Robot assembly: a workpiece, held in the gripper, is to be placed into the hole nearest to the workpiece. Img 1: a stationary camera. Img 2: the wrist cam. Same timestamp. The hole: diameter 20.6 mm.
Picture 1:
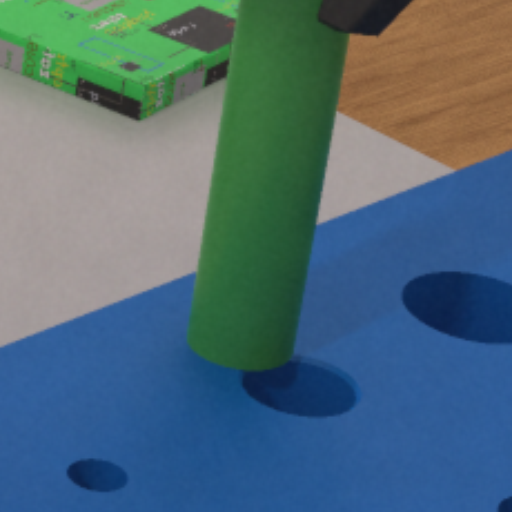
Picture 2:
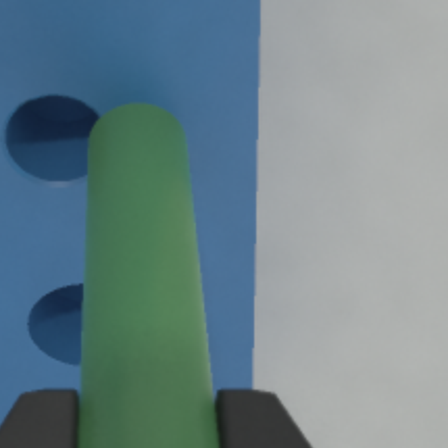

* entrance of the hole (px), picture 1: [300, 385]
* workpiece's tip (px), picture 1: [239, 343]
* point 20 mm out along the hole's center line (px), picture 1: [318, 286]
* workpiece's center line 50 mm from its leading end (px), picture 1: [282, 92]
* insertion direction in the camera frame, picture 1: [-0.15, 0.85, 0.50]
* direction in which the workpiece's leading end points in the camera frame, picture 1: [-0.14, 0.86, 0.50]
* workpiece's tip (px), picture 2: [137, 145]
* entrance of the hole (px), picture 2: [56, 142]
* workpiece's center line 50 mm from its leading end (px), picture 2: [143, 324]
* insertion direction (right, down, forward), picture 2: [0.01, -0.70, 0.71]
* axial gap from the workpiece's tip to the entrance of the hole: 0 mm
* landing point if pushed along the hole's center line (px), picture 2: [137, 145]
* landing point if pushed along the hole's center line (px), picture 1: [239, 344]

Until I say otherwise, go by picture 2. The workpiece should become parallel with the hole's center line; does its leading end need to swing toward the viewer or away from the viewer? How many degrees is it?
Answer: toward, 0.3°

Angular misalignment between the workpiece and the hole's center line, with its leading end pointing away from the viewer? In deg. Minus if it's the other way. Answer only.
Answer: 0.3

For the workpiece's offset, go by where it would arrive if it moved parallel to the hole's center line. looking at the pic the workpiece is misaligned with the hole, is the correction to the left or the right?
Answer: to the left

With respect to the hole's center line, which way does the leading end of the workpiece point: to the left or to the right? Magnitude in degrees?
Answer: left, 0.5°
